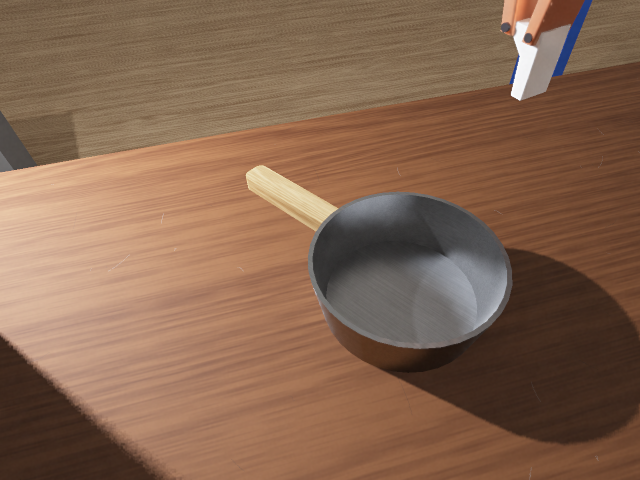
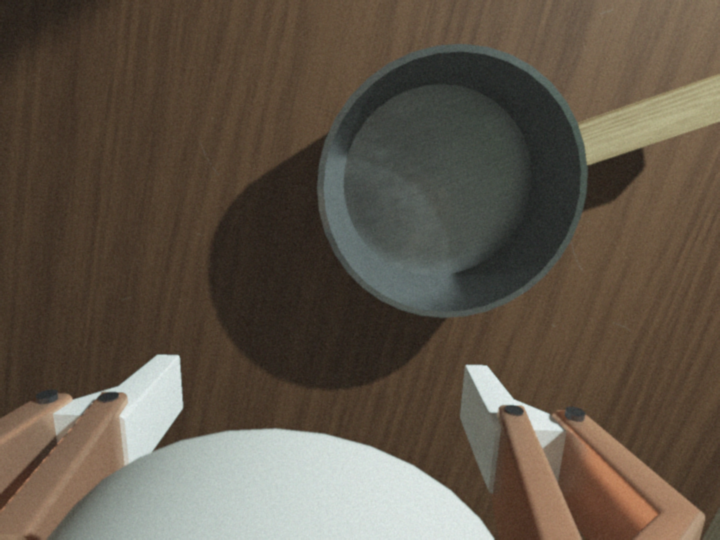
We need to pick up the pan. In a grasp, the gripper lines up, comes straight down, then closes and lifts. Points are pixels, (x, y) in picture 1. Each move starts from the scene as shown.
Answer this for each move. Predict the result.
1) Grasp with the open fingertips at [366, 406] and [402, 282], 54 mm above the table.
The fingers miss it, and close on air.
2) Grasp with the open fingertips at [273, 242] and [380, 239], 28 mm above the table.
It swings in the fingers, since they grip too far from its center of mass.
